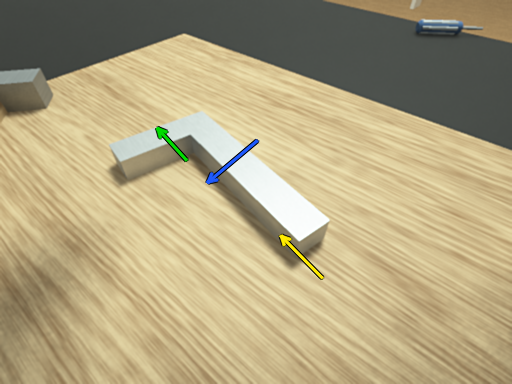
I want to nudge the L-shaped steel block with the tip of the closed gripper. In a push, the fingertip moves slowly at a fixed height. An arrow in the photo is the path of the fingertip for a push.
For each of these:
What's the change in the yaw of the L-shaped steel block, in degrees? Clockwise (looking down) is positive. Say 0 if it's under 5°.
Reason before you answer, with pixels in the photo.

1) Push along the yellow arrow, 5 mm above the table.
Center of mass: [215, 165]
Path: [321, 277] to [281, 236]
The line of the push goes through the center of mass.
That leaves almost no lever to turn it.
Answer: 0
